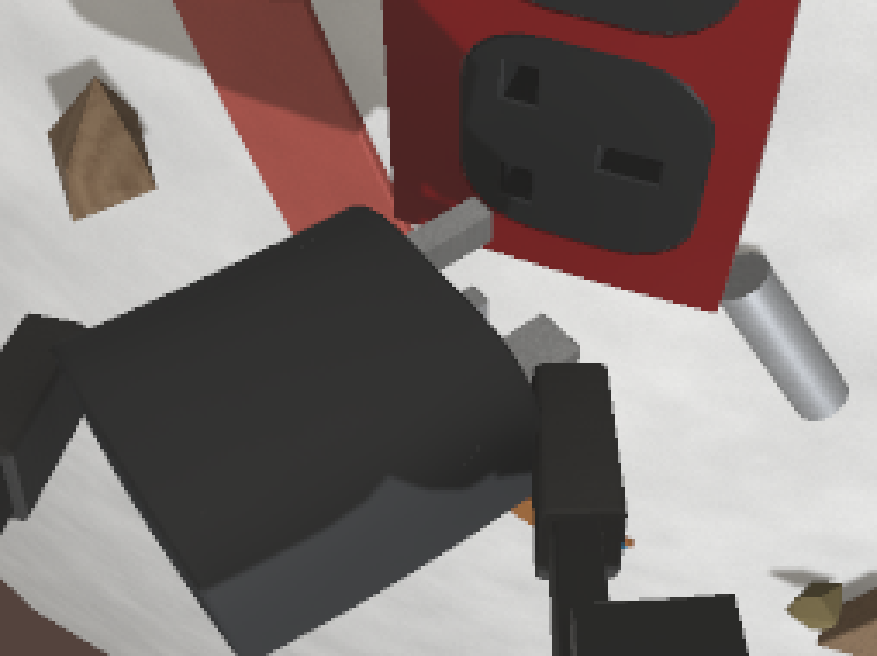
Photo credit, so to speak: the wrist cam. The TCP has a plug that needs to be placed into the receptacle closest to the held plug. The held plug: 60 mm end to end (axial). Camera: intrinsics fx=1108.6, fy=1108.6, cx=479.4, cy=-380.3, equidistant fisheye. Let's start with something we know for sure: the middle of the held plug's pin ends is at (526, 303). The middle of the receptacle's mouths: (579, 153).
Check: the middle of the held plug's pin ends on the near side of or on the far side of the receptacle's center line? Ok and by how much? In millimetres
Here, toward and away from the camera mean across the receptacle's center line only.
12.5 mm to the far side
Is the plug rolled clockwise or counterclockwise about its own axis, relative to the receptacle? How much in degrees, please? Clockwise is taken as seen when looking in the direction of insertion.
0°
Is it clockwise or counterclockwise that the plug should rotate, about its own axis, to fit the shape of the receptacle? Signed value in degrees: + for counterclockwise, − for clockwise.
0
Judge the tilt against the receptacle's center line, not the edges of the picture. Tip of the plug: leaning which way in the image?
Right
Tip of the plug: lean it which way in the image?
Left
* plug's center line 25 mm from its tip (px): (378, 393)
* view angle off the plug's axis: 67°
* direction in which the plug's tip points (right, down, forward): [0.78, -0.21, 0.58]
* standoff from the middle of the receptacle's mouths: 19.4 mm
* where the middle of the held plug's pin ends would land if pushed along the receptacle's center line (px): (572, 207)
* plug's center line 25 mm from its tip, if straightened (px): (455, 444)
